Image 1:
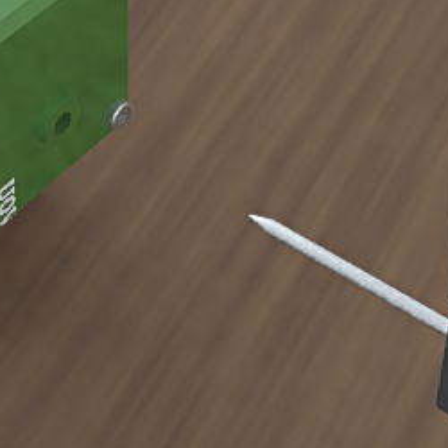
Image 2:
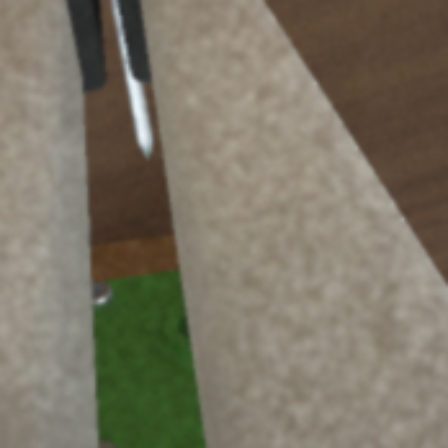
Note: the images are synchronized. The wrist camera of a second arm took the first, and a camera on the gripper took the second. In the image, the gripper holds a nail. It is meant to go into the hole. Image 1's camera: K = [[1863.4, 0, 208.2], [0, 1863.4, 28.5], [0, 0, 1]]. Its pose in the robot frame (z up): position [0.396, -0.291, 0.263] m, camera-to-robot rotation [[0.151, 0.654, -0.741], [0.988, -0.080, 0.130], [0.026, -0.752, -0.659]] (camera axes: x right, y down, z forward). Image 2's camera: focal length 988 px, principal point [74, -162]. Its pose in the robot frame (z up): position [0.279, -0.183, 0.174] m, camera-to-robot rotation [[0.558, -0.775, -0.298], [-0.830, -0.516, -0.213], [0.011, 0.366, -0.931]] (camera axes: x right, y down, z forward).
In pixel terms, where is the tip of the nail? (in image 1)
[250, 215]

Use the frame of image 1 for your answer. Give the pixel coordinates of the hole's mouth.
[62, 123]

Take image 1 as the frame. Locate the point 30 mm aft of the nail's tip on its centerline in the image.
[414, 309]

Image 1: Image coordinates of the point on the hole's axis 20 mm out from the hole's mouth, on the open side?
[158, 178]

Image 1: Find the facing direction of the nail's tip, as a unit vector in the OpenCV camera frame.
[-0.79, -0.42, 0.44]

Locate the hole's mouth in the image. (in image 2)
[190, 325]

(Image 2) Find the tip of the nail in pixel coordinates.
[148, 157]

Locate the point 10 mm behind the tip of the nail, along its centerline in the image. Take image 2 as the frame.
[138, 104]

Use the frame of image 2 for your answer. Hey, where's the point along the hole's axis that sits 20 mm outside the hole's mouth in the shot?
[173, 234]

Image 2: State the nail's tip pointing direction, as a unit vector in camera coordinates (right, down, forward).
[0.17, 0.92, 0.36]

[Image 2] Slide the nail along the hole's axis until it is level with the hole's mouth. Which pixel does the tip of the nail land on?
[180, 333]

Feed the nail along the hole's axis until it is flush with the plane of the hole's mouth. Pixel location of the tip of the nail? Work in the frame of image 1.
[69, 112]
